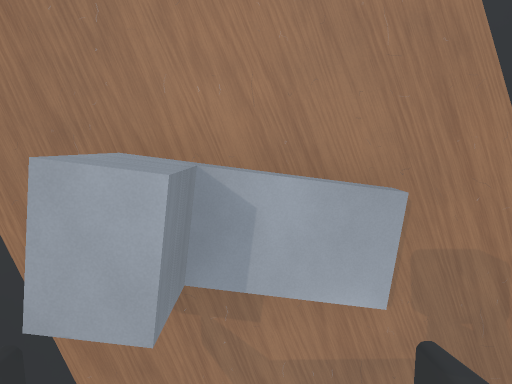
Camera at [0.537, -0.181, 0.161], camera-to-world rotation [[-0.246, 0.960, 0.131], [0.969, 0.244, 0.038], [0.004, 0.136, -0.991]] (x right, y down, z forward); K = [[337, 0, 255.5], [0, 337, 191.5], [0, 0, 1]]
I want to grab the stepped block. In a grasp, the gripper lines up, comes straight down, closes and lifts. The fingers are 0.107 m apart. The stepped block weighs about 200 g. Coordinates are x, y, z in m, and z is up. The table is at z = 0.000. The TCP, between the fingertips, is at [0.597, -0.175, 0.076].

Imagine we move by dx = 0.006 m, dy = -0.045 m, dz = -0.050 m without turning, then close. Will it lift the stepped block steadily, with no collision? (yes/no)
yes
